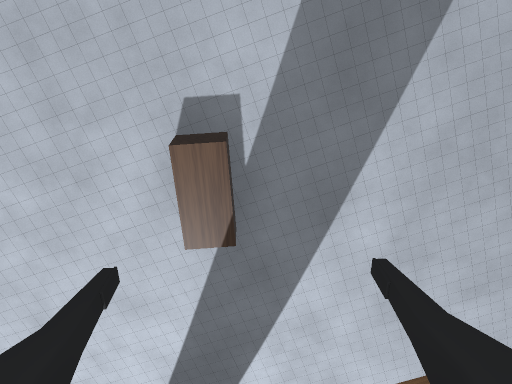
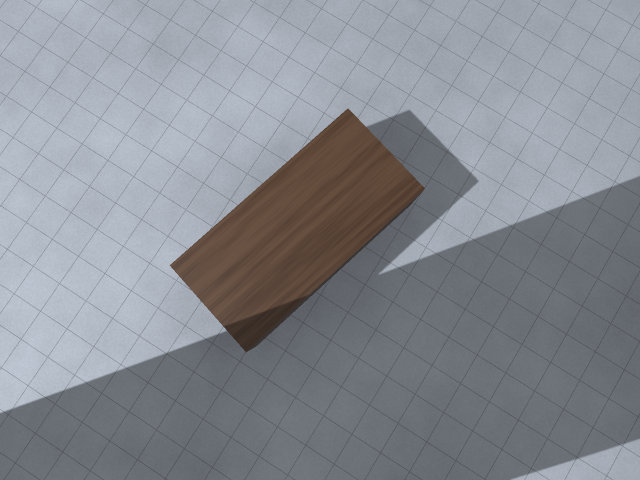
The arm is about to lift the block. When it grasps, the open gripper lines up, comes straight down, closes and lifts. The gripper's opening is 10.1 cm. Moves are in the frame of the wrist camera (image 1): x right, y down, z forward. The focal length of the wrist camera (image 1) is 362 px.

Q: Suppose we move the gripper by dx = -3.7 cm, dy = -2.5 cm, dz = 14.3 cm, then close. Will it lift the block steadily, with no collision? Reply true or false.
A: false

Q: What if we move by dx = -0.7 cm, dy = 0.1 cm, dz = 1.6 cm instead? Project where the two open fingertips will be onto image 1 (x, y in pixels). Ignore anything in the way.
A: (116, 267) and (344, 259)

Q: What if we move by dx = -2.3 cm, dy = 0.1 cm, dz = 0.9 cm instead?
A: (72, 272) and (310, 264)

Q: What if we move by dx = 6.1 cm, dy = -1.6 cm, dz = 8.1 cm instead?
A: (266, 218) and (426, 213)
